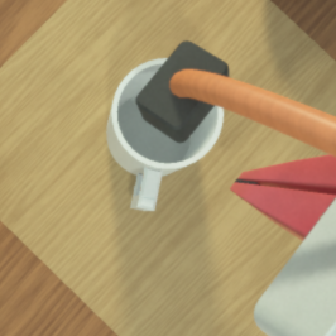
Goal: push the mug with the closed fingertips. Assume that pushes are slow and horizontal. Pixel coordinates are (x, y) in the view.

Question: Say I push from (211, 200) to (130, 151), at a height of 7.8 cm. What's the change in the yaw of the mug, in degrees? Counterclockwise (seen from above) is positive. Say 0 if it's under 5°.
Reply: -31

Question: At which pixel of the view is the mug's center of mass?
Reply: (155, 133)
